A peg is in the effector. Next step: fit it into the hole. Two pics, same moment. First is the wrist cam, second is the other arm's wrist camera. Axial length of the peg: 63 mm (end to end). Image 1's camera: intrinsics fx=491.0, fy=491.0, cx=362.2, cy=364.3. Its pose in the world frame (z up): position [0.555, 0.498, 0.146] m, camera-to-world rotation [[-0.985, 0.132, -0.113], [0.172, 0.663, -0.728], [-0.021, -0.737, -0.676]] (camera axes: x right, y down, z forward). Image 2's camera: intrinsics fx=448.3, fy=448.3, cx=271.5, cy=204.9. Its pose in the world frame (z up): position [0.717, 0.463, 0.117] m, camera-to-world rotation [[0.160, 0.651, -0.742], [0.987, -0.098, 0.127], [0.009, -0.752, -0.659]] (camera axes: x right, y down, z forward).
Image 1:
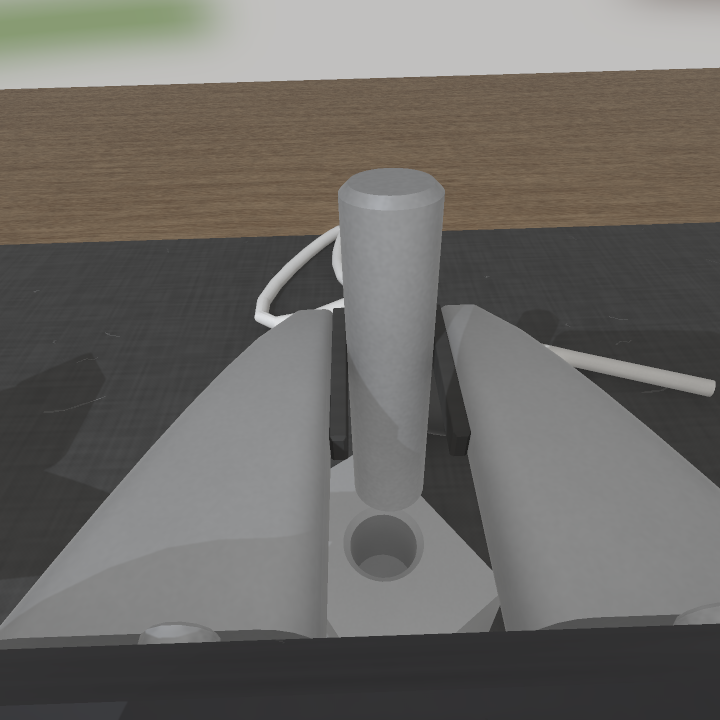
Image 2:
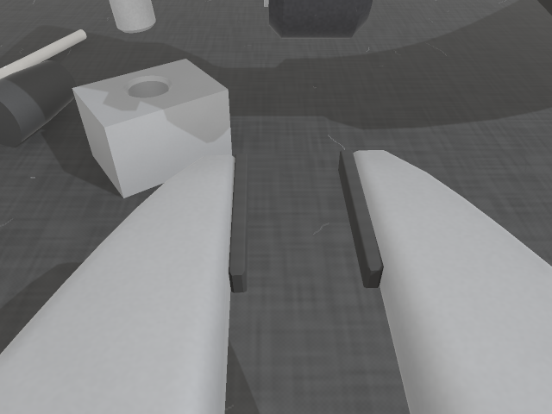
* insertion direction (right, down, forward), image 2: [-0.01, 0.75, 0.66]
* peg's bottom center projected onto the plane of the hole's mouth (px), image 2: (148, 85)
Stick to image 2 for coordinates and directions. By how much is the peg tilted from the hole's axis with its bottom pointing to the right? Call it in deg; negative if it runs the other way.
4.7
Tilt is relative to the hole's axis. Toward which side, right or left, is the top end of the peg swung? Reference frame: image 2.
left
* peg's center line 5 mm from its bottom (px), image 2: (133, 13)
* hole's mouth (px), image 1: (383, 541)
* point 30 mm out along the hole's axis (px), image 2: (133, 9)
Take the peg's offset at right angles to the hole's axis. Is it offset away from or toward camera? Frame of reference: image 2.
Away
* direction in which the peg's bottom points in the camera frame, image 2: [0.08, 0.75, 0.66]
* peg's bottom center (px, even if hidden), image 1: (388, 486)
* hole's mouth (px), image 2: (147, 86)
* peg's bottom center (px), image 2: (137, 27)
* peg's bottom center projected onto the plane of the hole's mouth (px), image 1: (387, 541)
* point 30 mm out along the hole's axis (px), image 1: (384, 468)
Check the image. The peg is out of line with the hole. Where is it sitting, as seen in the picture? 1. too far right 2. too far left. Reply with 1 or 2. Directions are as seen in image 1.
1
